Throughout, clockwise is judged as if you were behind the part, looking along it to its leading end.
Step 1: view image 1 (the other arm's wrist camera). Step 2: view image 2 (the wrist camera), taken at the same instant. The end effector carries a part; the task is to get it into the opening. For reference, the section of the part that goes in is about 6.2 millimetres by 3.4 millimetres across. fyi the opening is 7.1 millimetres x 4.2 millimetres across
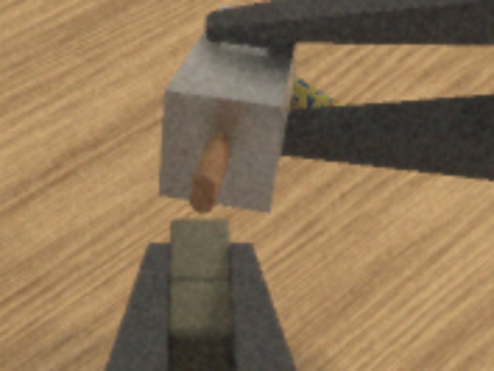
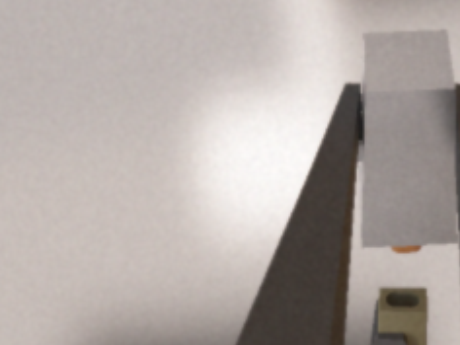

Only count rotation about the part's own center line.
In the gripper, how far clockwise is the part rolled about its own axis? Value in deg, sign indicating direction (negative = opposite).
-4.0
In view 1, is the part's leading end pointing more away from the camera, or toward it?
Toward
